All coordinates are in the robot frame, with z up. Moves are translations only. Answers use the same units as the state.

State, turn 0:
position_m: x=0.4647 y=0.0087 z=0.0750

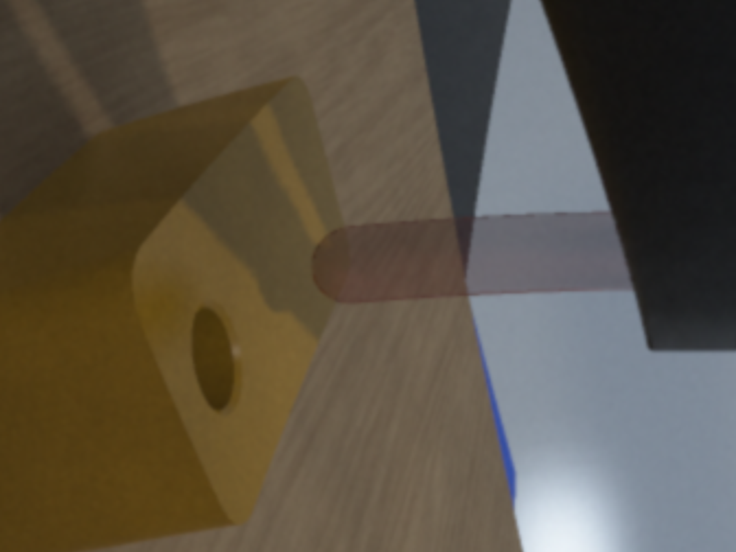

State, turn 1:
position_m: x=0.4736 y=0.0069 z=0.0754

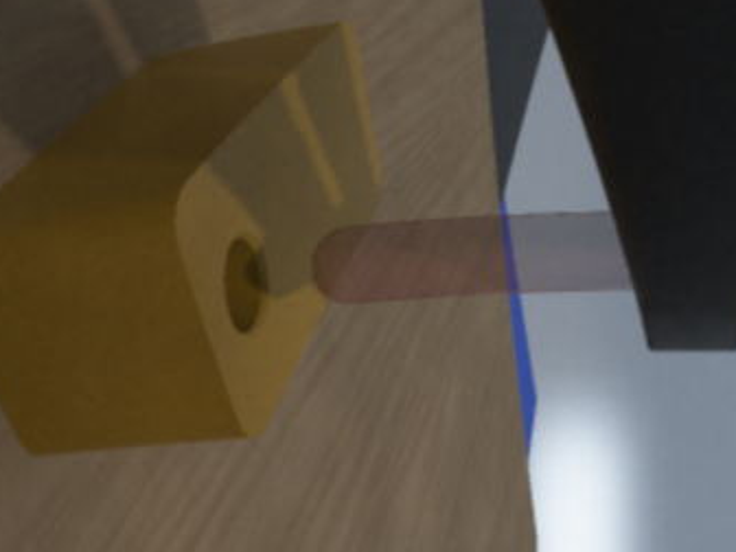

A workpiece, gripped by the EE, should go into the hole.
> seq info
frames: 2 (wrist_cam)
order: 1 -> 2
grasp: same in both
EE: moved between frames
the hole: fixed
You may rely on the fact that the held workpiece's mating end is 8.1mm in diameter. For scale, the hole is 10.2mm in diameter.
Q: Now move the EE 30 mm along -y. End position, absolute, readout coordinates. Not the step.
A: x=0.4736 y=-0.0231 z=0.0754
